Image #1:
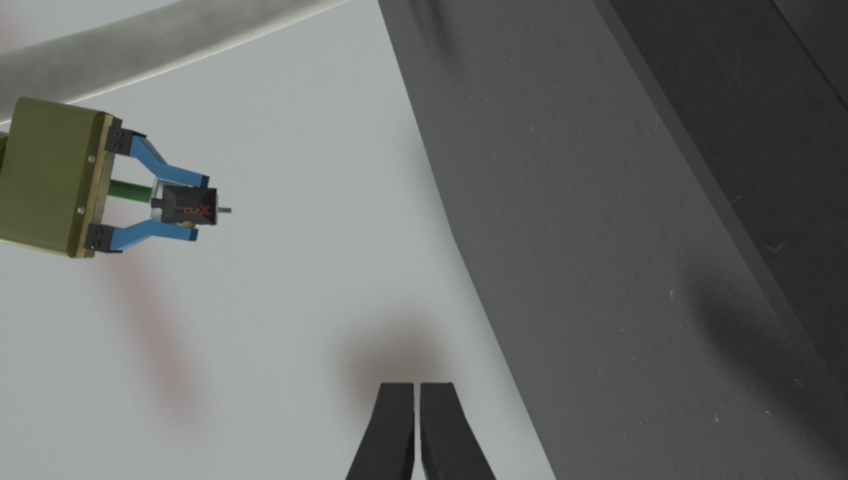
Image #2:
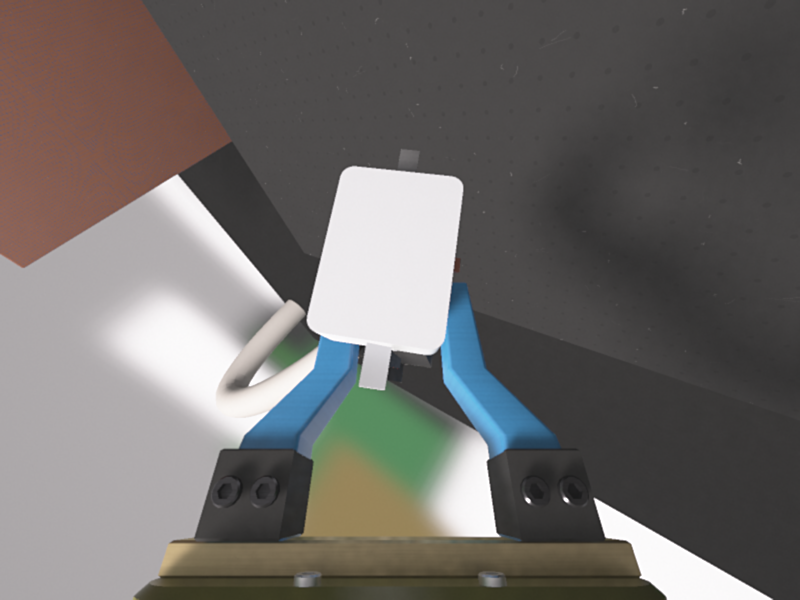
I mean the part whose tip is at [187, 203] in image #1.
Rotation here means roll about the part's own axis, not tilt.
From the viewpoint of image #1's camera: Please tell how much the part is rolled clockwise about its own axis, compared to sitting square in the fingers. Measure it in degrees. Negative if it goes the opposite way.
-9.1
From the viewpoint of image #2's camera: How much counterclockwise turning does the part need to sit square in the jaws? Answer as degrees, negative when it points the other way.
9.1
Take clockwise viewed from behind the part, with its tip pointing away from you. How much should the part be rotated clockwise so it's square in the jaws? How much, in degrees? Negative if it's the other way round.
-9.1
